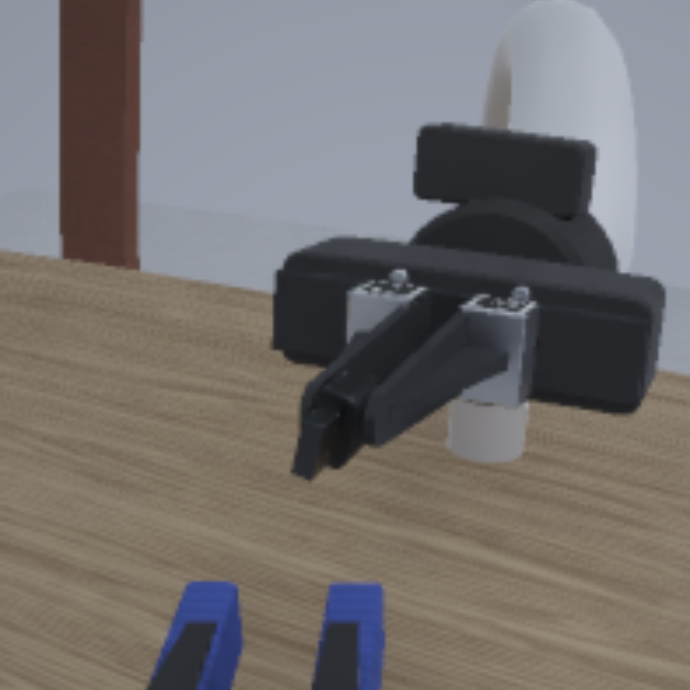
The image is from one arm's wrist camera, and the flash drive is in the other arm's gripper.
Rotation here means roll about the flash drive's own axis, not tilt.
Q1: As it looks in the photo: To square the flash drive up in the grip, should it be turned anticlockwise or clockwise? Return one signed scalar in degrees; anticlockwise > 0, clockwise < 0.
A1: 12
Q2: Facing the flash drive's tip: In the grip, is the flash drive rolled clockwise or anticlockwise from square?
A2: clockwise
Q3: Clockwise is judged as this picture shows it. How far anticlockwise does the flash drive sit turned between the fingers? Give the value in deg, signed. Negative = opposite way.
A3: -12
